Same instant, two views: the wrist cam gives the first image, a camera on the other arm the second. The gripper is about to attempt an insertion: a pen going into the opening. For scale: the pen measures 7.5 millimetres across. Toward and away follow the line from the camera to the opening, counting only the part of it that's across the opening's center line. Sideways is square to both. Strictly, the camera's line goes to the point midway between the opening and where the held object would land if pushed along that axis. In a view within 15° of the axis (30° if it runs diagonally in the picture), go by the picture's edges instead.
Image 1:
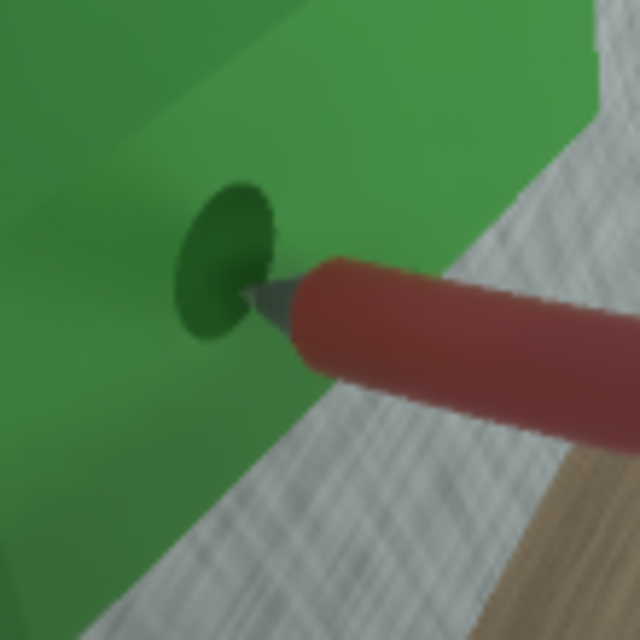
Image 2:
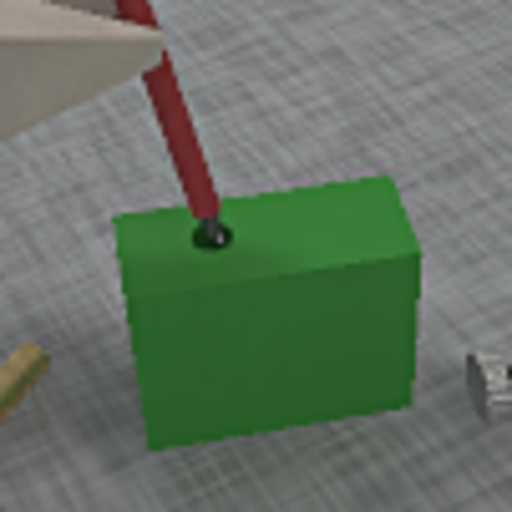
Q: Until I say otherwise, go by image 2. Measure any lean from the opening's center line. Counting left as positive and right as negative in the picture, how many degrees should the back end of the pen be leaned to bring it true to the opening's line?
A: -13°
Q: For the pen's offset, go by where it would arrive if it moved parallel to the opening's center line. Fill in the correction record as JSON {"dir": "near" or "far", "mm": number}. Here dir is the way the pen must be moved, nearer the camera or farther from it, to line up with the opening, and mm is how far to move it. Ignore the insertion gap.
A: {"dir": "far", "mm": 3.0}
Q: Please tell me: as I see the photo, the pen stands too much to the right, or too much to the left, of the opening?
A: Too much to the right
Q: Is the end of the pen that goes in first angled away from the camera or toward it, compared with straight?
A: toward
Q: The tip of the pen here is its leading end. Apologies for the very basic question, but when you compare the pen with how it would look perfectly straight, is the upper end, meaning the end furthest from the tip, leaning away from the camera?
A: Yes
